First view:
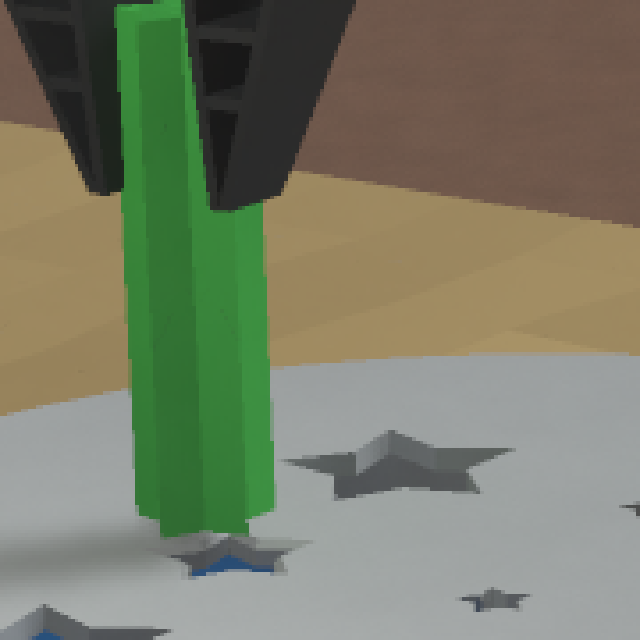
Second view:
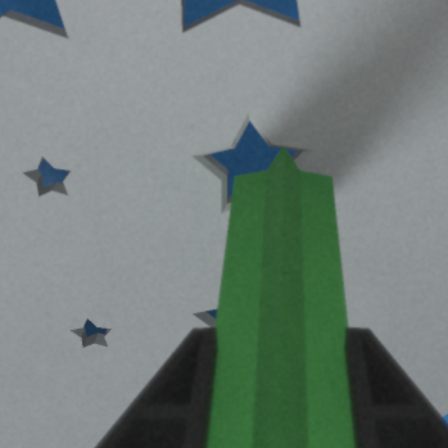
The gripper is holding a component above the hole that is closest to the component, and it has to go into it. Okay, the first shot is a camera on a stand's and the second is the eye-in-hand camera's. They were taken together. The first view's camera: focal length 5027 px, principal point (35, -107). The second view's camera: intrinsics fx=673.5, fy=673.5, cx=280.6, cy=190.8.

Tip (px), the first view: (205, 518)
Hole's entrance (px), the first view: (230, 553)
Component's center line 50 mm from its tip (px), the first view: (188, 146)
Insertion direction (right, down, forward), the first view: [0.05, 0.98, 0.19]
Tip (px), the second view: (283, 189)
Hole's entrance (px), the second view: (253, 170)
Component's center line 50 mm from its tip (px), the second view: (281, 401)
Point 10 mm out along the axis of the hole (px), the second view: (251, 198)
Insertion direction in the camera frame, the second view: [0.01, -0.54, 0.84]
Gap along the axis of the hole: 3.1 mm
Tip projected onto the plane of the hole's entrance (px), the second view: (283, 181)
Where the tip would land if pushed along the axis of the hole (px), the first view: (206, 541)
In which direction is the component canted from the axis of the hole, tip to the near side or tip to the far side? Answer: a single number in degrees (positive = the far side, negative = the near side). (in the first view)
0
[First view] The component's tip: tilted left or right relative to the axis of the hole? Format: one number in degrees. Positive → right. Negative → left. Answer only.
0
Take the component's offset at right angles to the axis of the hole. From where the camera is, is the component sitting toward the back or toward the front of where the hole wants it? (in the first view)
back
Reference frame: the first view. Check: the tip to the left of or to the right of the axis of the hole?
Left
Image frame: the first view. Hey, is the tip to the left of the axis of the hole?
Yes
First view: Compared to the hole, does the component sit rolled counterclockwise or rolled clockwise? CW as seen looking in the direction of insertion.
Clockwise
